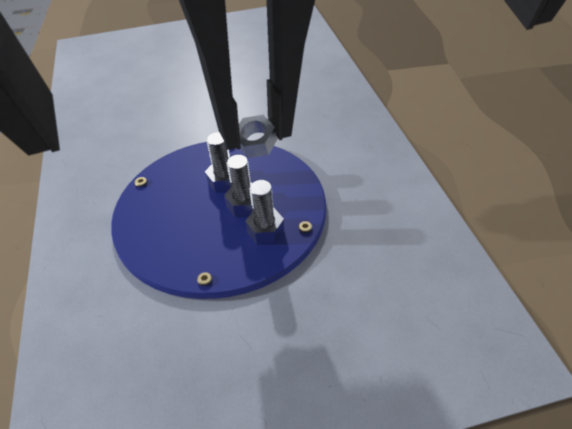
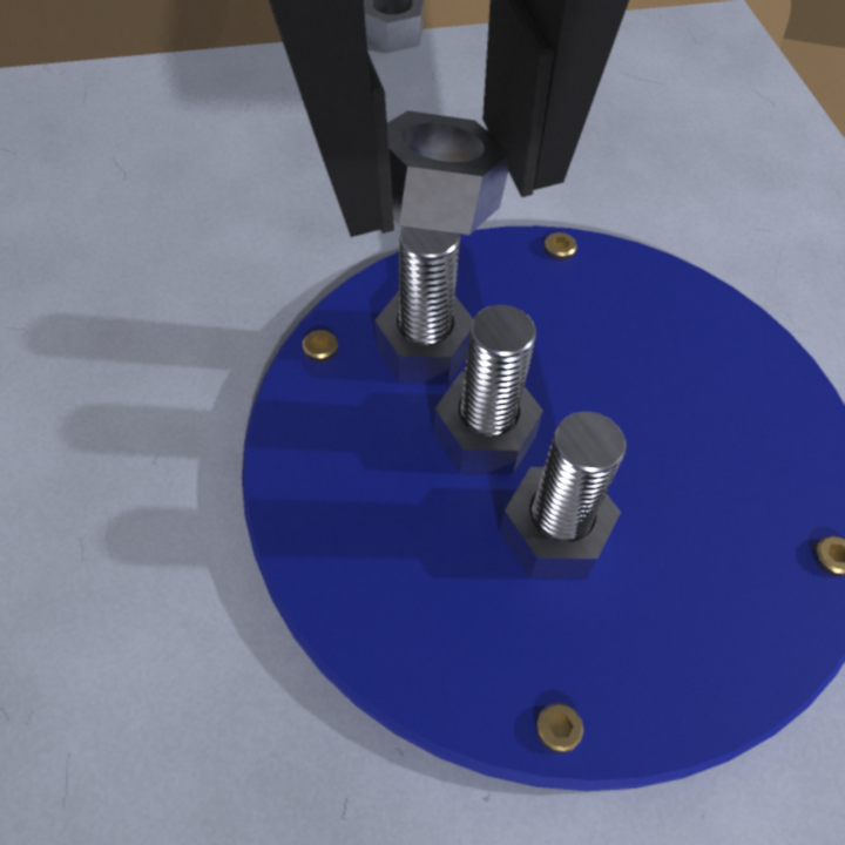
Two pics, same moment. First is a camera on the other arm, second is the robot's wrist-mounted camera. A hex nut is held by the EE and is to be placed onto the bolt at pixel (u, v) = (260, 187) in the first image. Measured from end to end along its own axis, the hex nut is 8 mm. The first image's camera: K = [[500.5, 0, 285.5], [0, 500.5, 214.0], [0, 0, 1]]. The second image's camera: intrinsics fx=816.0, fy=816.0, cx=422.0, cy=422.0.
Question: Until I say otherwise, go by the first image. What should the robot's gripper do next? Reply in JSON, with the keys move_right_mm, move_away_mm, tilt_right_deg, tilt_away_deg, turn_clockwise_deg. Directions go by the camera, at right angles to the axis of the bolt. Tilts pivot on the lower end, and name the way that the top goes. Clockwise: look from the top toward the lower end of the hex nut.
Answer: {"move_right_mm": -0.9, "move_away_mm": -11.0, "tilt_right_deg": 8, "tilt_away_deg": 13, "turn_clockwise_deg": 0}
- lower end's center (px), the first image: x=257, y=142
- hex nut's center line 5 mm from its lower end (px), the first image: x=255, y=135
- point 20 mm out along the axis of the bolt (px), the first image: x=256, y=153
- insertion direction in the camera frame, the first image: [0.05, 0.69, 0.73]
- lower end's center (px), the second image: x=432, y=200
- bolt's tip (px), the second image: x=429, y=234
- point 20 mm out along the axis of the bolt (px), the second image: x=434, y=129
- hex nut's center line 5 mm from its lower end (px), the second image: x=438, y=167
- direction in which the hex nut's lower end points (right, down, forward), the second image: [-0.15, 0.71, 0.69]
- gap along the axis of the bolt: 17.0 mm
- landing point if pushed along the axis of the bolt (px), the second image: x=428, y=285
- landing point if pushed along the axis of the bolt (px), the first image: x=260, y=171
